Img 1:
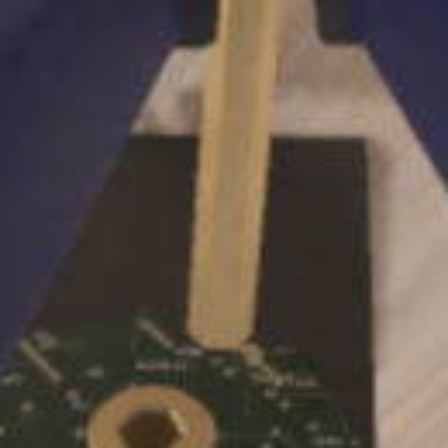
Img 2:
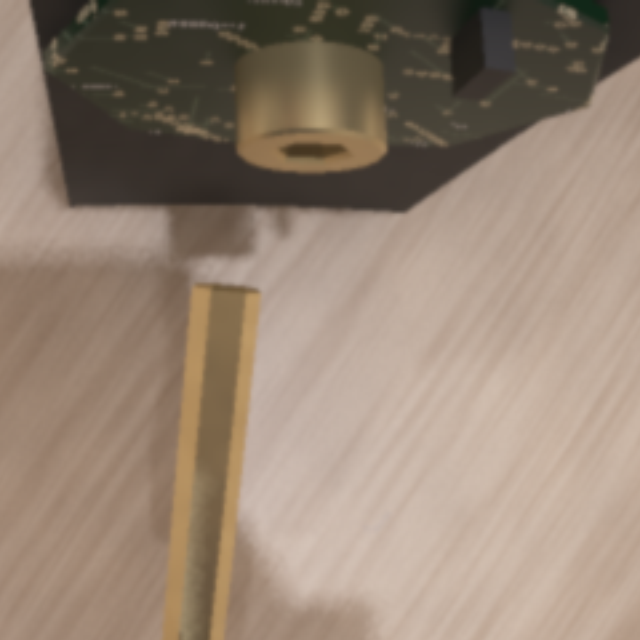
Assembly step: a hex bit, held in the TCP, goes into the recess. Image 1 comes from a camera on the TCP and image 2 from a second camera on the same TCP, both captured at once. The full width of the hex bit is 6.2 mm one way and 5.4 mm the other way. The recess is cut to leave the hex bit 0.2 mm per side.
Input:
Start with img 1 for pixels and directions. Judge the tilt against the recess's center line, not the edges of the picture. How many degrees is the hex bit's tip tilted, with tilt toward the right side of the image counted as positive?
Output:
-7°
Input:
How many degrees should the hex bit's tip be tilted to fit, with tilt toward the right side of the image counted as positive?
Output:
7°
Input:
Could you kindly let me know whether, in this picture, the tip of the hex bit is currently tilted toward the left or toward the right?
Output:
The tip is tilted toward the left.
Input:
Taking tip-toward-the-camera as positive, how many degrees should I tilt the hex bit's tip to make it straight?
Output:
-12 degrees
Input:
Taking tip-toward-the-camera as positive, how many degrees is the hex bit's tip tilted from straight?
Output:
12 degrees
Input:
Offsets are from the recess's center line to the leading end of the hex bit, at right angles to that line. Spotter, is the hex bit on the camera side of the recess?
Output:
No
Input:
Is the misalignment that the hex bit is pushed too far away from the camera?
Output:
Yes
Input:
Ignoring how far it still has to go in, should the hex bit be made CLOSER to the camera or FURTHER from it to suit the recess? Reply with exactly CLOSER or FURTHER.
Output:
CLOSER
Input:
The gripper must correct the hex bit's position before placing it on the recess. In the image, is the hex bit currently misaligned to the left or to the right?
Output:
To the right
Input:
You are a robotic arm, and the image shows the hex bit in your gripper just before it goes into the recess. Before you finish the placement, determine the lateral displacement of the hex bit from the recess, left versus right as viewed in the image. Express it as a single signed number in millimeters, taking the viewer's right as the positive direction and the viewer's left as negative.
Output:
+7.7 mm
